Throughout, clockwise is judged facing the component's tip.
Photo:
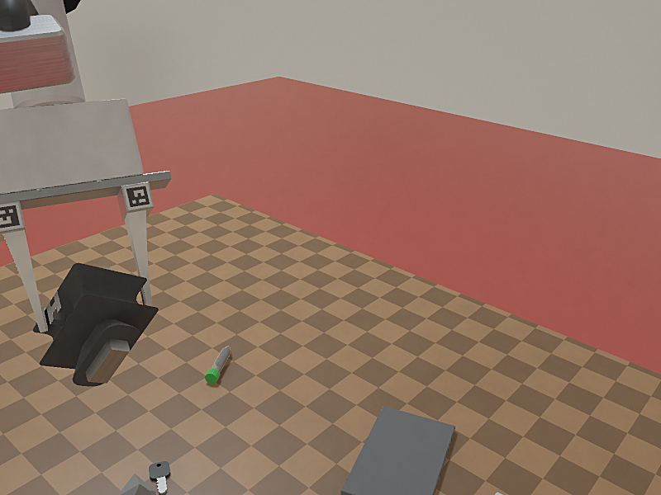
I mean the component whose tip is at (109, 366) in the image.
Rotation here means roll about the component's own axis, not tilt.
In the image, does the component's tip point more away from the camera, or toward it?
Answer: toward
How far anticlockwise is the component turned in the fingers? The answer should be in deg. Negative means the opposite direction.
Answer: -32
